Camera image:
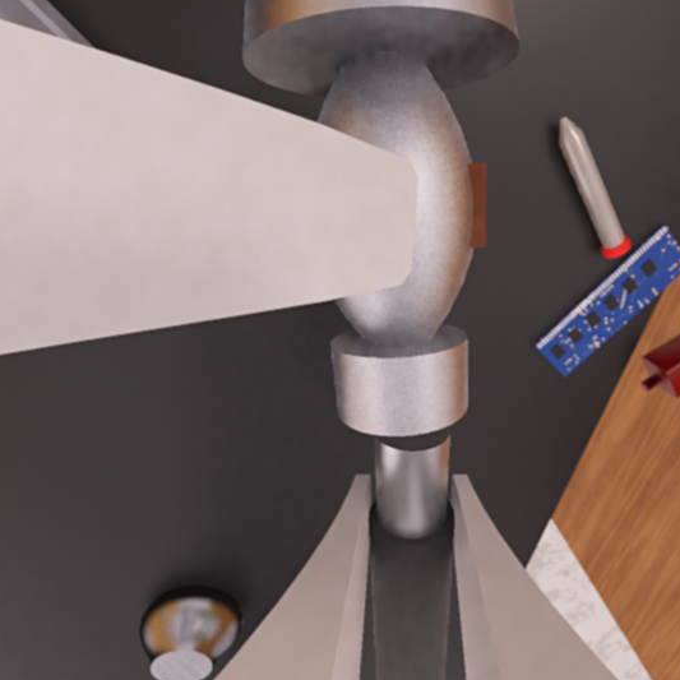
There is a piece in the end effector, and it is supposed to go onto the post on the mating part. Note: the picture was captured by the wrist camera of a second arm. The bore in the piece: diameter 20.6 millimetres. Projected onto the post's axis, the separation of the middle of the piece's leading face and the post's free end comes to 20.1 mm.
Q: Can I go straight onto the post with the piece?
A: No. Tilt the piece's tail end 3 degrees right and 6 degrees closer to the camera, pivoting on its leading end. Move the piece 2 mm right and 24 mm farther from the camera. Then guide it straight on.

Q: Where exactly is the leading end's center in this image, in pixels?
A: (402, 407)

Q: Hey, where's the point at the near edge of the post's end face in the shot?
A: (412, 451)

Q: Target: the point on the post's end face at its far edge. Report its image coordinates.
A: (411, 409)

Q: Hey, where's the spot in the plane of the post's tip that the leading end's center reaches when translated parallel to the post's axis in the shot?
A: (403, 491)
